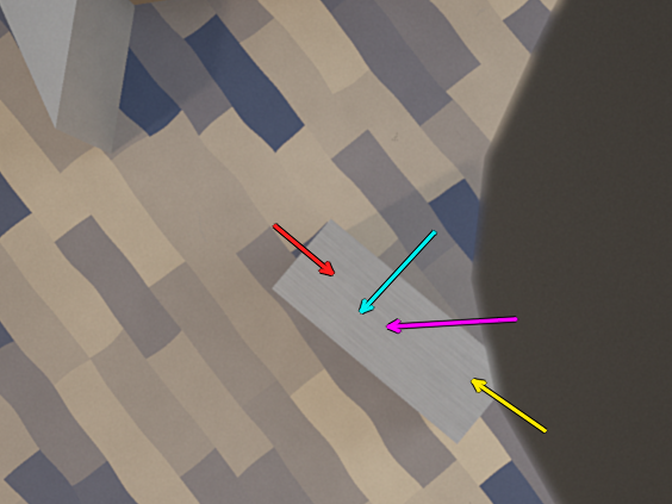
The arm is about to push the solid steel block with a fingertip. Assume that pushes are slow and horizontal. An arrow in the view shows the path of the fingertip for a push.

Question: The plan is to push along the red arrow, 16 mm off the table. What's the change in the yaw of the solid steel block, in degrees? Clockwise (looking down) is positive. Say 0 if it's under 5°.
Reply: 0
